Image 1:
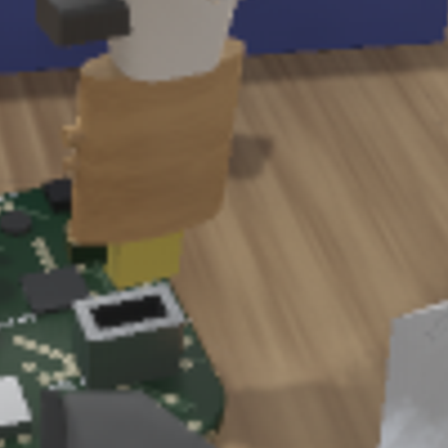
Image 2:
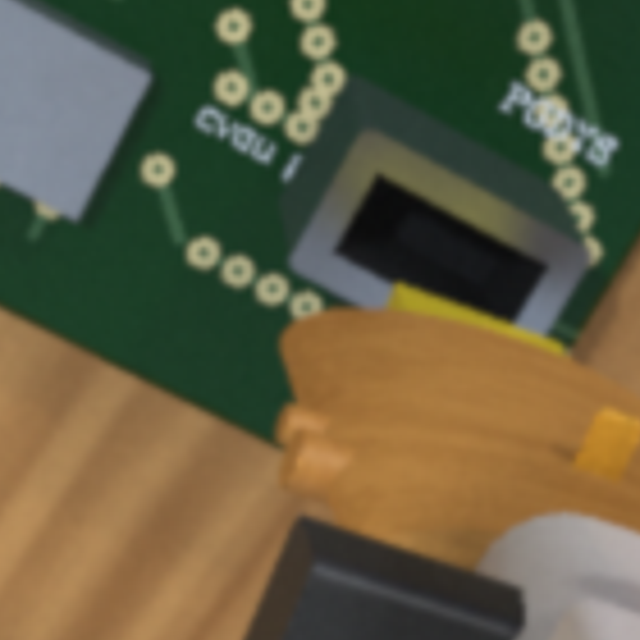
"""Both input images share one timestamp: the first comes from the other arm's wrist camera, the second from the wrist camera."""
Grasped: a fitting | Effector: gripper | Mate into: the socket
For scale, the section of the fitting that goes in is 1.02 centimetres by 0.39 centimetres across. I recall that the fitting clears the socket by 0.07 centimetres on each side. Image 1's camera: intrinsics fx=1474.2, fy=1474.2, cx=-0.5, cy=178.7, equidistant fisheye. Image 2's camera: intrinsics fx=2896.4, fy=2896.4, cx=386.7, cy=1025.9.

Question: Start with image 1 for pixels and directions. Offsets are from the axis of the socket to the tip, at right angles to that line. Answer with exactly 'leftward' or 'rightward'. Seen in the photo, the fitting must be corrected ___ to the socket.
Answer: leftward
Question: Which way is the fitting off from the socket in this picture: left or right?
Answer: right
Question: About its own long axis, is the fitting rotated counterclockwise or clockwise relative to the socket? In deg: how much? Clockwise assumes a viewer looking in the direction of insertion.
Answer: counterclockwise, 7°
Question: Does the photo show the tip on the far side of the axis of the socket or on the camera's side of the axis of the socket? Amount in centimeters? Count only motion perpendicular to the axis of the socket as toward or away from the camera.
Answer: camera's side, 0.1 cm
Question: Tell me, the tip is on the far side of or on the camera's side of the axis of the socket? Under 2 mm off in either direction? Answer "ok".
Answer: ok
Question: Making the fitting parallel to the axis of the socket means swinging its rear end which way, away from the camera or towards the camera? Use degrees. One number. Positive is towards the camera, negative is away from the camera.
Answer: 2
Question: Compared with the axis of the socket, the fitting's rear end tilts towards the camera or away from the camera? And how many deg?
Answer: away, 2°
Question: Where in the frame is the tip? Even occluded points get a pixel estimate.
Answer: (141, 274)
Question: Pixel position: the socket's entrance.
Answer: (128, 312)
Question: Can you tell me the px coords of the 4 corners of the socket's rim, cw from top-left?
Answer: (87, 308), (158, 293), (170, 316), (98, 330)
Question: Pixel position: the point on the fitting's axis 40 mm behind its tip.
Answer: (165, 43)
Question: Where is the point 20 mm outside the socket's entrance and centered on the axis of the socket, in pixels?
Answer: (133, 210)
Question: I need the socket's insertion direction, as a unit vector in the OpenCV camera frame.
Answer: [0.03, 0.79, 0.61]
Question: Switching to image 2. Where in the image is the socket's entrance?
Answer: (441, 259)
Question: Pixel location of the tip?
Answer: (463, 342)
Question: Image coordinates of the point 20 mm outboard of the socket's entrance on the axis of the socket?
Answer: (481, 384)
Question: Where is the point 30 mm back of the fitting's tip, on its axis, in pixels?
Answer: (569, 569)
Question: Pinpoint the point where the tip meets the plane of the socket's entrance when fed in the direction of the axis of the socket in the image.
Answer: (447, 291)
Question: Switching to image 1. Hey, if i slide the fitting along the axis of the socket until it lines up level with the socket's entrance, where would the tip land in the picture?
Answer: (139, 316)
